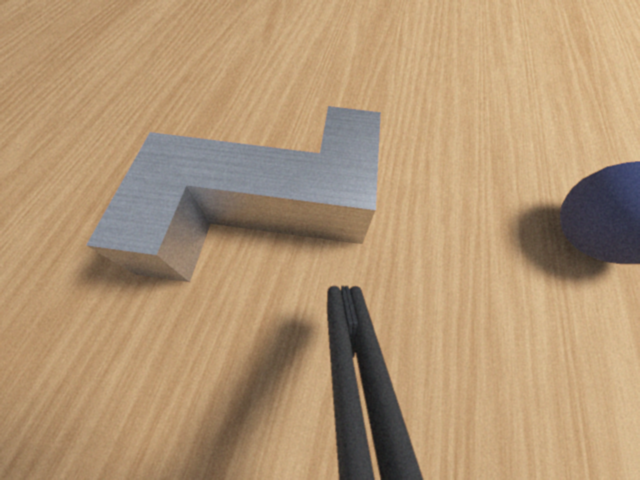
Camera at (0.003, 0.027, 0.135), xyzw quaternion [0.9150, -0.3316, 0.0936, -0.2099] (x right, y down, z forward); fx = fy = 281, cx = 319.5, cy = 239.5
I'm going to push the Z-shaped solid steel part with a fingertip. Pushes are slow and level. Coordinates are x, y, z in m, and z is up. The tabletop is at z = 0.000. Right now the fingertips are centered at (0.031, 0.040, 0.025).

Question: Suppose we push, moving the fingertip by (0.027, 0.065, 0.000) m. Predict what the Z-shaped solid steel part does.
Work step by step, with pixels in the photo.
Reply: The push goes from (343, 300) to (295, 167).
In the photo, it goes mostly up.
The center of mass is at (261, 190). Projected to the push's height, it's at (258, 180).
The push's line passes right of the center of mass.
Pushing up, right of the center of mass, turns it counterclockwise.
Answer: It slides, and turns counterclockwise by about 25° (seen from above).
